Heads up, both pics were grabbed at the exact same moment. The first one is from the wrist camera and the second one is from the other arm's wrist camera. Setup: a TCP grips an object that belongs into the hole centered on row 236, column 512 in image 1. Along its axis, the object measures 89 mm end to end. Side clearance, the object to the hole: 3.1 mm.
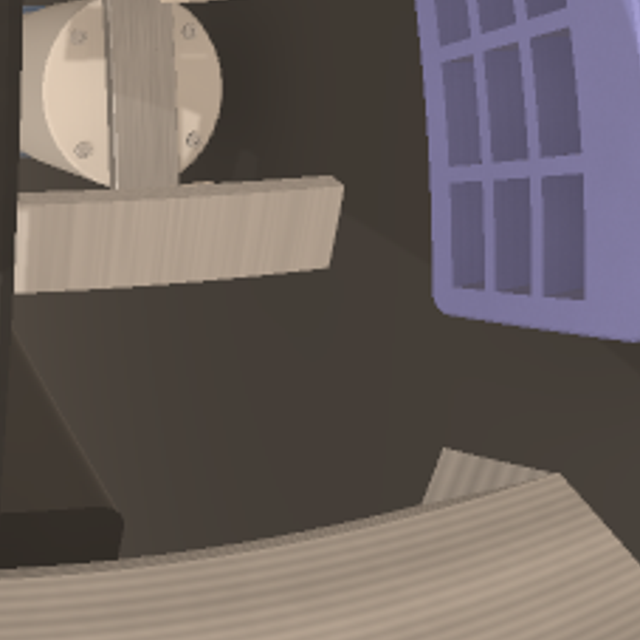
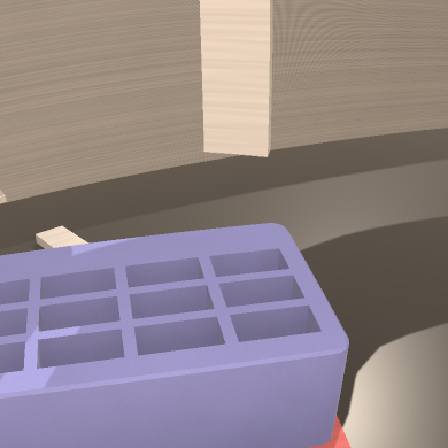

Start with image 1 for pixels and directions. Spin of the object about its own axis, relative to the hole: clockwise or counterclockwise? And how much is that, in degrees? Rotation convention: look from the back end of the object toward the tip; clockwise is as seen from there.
clockwise, 24°
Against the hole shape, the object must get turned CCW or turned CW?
CCW
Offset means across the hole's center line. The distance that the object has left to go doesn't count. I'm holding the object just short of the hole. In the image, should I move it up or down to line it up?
down
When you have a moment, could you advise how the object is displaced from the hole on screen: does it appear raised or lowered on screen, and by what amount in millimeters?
Raised, 6.6 mm
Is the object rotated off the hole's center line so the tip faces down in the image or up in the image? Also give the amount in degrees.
0°
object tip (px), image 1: (331, 221)
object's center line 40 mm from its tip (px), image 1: (91, 240)
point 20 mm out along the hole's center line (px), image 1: (427, 250)
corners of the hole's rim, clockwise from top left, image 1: (492, 180), (529, 177), (531, 295), (494, 291)
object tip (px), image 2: (237, 151)
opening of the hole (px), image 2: (261, 290)
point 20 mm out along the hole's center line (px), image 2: (263, 222)
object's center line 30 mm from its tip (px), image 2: (236, 18)
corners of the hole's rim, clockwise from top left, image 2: (218, 283), (293, 275), (304, 297), (226, 307)
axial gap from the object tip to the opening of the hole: 39.0 mm
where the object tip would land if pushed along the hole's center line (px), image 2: (236, 294)
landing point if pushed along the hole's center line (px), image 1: (510, 199)
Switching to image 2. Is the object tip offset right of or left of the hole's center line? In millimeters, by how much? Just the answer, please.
left, 6.3 mm
